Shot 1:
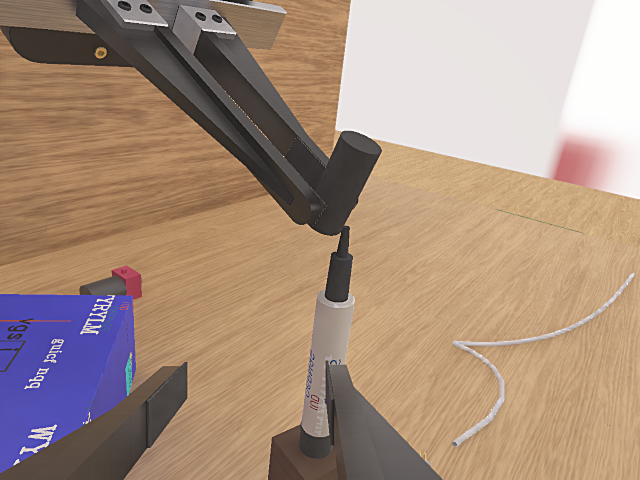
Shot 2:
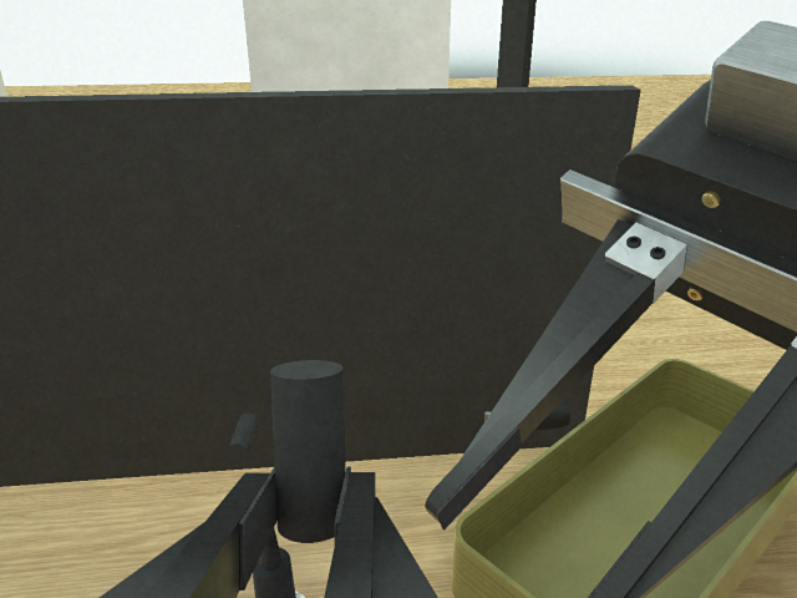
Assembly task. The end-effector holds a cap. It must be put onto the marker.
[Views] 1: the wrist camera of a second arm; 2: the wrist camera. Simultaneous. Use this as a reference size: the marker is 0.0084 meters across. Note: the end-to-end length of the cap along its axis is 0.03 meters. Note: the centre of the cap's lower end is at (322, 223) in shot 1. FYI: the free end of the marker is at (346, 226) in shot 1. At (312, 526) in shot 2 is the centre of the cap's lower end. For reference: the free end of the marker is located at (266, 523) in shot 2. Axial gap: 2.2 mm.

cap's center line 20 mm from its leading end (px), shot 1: (347, 171)
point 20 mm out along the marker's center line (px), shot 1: (354, 168)
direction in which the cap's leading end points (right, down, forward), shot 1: [-0.37, 0.76, 0.54]
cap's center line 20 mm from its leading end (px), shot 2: (308, 423)
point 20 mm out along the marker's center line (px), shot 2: (256, 442)
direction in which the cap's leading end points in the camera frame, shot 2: [0.01, 0.99, 0.15]
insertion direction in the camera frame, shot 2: [-0.01, 0.88, 0.48]
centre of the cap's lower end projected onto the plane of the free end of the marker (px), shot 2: (313, 534)
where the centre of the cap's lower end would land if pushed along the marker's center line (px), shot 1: (322, 229)

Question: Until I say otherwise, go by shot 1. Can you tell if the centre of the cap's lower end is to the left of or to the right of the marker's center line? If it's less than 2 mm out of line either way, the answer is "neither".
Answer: left

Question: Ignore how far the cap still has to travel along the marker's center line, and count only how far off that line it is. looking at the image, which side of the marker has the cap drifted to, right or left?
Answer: left

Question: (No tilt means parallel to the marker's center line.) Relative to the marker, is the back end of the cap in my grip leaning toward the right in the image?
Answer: Yes

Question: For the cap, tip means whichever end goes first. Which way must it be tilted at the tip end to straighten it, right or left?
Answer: right

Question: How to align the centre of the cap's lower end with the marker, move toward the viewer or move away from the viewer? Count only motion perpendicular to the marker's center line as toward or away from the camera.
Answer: away

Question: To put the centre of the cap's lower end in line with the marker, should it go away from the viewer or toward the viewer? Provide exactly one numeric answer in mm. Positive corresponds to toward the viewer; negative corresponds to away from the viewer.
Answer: -5.7

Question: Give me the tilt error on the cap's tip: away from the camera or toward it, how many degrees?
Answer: Away from the camera, 11°

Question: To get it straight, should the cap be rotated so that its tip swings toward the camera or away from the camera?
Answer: Toward the camera
